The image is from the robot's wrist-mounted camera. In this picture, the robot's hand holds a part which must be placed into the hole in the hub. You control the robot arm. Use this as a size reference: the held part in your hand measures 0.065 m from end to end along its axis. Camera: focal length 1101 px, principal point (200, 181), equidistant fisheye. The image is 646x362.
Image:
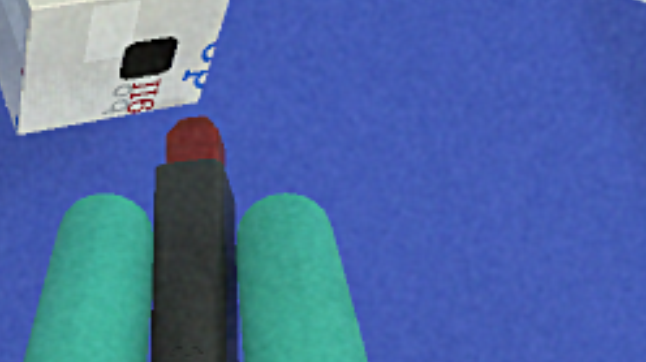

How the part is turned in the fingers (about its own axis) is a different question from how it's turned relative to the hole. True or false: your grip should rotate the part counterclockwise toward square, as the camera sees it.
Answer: False

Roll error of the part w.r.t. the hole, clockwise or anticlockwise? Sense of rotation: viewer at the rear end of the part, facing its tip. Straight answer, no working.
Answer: Anticlockwise

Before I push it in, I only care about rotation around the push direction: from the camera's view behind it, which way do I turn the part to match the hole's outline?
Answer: Clockwise

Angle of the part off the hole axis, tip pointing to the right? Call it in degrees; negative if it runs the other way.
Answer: 19.5

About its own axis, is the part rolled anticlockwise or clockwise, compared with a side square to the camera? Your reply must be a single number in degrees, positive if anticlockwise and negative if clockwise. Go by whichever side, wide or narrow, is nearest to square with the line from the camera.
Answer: 11.0

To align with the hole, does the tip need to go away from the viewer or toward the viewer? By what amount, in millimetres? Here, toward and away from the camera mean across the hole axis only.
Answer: Toward, 2.2 mm

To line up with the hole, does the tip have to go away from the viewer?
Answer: No

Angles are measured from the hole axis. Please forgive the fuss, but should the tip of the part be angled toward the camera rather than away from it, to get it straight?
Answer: Yes
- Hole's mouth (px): (148, 58)
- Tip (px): (195, 126)
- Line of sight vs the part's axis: 53.0 degrees
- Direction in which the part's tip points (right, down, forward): [0.00, -0.83, 0.56]
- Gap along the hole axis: 9.2 mm
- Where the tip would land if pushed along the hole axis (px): (166, 63)
